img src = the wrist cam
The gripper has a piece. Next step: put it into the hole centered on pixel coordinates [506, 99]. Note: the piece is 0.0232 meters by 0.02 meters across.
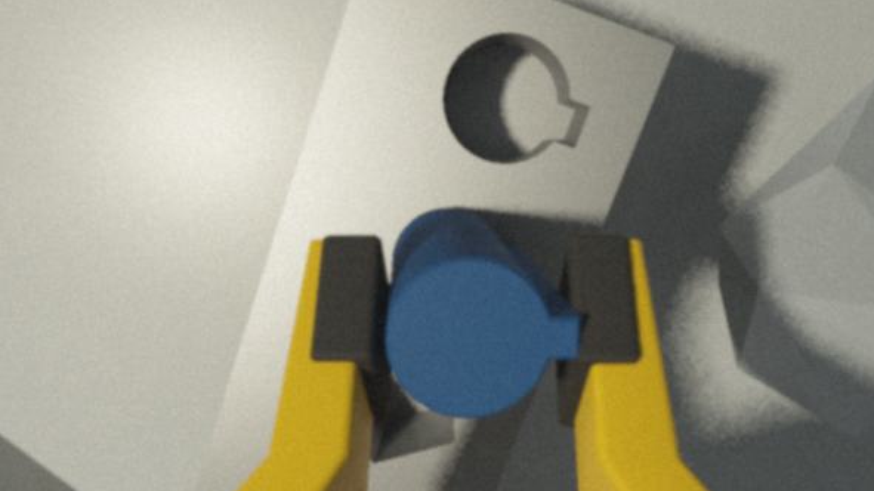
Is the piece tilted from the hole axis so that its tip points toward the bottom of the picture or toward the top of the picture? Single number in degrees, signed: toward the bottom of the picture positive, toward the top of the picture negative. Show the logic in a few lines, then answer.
Tip at [446, 262]
50 mm back along its center line: [468, 332]
If it were straight, that would be at [432, 326]
The difference has a component of 6.6 px toward the bottom of the picture
At about 7.92 px/mm, that's 6.6 / 7.92 = 0.8 mm
Its rear end leans asin(0.8 / 50) = 1° that way, so its tip points toward the top of the picture
Answer: -1
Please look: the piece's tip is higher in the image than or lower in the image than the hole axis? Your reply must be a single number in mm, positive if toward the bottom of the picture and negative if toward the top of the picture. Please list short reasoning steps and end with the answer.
Tip at [446, 262], hole at [506, 99]
Gap along the axis ≈ 2.7 mm
Pushed straight in, it lands at [447, 260]
Its miss has a component of 160.9 px toward the bottom of the picture
Scale that way ≈ 5.61 px/mm
Offset = 160.9 / 5.61 = 28.7 mm
Answer: 28.7
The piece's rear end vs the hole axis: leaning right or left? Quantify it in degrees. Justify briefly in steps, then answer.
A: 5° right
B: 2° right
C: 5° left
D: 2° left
Tip at [446, 262]
50 mm back along its center line: [468, 332]
If it were straight, that would be at [432, 326]
The difference has a component of 35.1 px right
At about 8.14 px/mm, that's 35.1 / 8.14 = 4.3 mm
Its rear end leans asin(4.3 / 50) = 5° that way, so its tip points left
Answer: A
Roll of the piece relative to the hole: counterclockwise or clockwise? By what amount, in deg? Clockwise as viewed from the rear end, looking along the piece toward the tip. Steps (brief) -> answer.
Across its tip, its midline runs from [385, 263] to [508, 261]
Matched to the hole, that would run from [388, 242] to [504, 282]
So it's rolled about 20° counterclockwise
Answer: counterclockwise, 20°
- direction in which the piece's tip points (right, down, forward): [-0.05, -0.23, 0.97]
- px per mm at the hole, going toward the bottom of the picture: 5.9
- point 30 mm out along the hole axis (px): [513, 92]
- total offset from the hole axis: 30.5 mm
